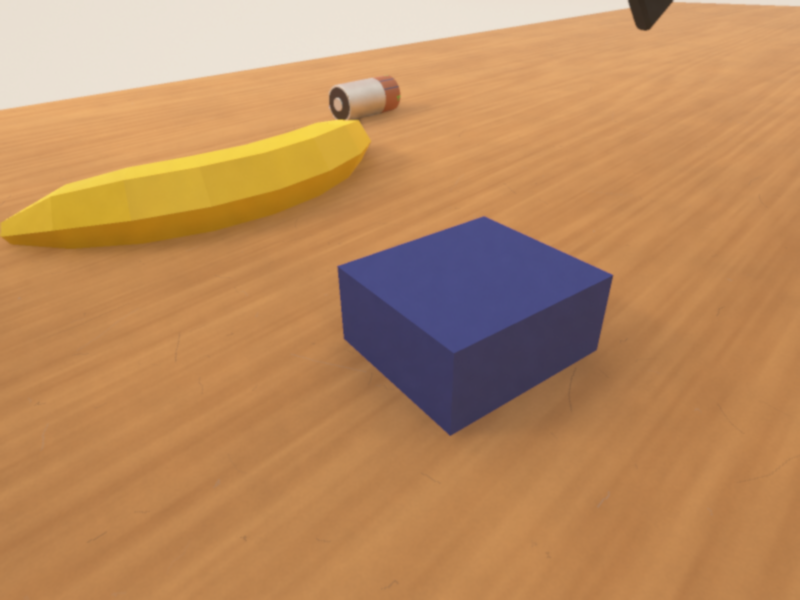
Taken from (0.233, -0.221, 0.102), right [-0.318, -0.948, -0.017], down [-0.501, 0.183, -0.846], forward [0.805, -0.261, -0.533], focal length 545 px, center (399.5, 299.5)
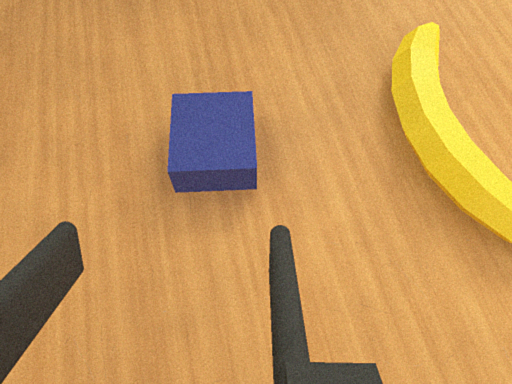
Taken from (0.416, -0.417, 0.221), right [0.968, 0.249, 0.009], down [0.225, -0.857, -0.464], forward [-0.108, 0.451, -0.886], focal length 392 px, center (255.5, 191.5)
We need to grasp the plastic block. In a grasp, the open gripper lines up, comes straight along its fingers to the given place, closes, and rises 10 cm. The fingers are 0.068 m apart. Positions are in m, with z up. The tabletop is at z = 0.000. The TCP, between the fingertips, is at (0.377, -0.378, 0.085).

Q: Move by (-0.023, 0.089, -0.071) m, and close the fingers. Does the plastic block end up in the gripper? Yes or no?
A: Yes

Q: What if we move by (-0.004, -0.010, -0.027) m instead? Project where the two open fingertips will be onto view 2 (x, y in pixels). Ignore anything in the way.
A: (87, 290) and (251, 293)

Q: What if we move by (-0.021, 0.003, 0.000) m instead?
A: (34, 227) and (216, 230)

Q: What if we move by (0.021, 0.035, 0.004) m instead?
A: (169, 173) and (343, 176)

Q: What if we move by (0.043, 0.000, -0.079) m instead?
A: (213, 316) and (341, 319)

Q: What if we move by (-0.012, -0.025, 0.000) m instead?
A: (16, 307) and (217, 310)

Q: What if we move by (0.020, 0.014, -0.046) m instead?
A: (171, 264) and (313, 266)

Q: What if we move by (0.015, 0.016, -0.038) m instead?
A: (157, 250) and (304, 253)
